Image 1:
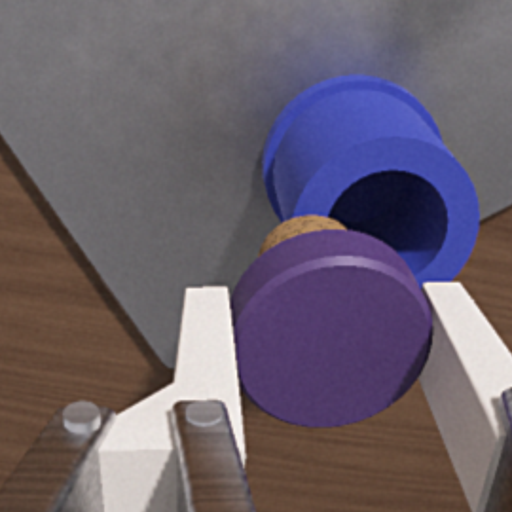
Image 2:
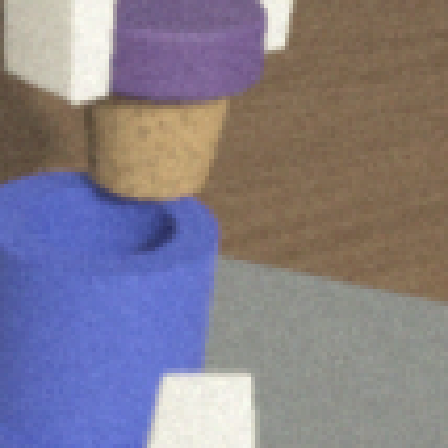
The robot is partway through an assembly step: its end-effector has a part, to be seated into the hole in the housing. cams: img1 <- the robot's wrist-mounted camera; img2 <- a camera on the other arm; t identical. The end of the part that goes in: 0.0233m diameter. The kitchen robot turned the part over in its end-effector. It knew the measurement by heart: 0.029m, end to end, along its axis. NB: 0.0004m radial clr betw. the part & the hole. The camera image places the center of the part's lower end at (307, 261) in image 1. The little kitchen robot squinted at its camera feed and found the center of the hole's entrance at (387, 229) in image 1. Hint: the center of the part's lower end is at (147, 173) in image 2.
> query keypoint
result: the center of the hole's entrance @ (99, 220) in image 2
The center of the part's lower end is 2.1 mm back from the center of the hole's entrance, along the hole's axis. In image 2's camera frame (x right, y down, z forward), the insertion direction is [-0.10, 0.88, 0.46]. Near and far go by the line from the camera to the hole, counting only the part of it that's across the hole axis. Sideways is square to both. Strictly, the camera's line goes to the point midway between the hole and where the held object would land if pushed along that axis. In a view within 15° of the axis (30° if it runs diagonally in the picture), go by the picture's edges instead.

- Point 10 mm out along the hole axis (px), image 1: (400, 254)
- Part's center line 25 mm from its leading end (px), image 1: (329, 335)
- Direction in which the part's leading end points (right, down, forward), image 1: [0.02, -0.46, 0.89]
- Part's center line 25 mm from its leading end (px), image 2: (161, 26)
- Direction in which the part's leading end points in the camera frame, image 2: [-0.10, 0.88, 0.46]
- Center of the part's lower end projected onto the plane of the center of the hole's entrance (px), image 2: (146, 185)
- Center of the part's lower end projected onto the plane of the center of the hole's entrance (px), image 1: (306, 256)

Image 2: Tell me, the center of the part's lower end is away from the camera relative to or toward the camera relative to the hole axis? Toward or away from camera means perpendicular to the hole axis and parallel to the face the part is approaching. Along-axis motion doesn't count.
Away

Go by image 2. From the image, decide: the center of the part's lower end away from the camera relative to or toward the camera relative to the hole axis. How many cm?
Away, 1.5 cm

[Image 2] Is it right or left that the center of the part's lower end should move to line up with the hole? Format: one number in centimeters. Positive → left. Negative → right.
0.7

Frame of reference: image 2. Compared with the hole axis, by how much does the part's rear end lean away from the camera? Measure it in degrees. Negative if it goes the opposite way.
0
